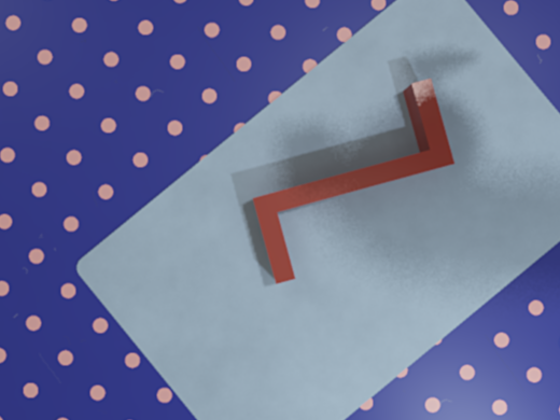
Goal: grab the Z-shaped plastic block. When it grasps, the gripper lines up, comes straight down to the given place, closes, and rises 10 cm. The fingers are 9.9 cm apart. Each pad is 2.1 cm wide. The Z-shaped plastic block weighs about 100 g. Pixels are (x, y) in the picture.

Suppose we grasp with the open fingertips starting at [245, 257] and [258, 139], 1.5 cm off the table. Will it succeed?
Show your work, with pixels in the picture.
Way in: clear.
The fingers overlap it by 1.0 cm from their tips.
They meet a corner or a slope.
That's too steep for friction to hold.
Answer: No
